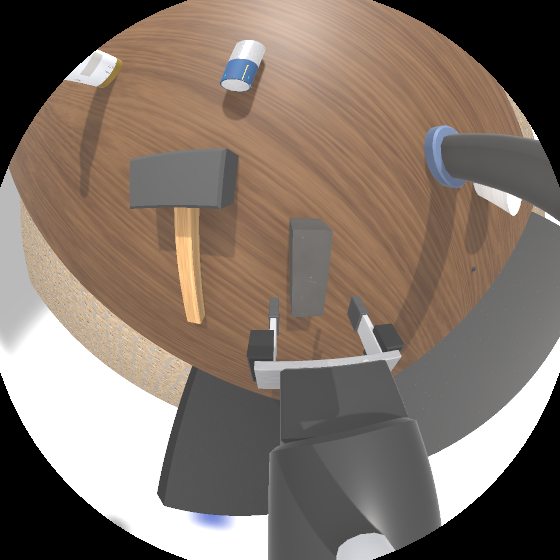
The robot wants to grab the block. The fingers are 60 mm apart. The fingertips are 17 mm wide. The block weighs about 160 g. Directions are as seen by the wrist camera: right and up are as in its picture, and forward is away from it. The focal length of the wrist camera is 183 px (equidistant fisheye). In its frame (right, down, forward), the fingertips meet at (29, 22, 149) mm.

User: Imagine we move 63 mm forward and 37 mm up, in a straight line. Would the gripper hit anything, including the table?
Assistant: No.
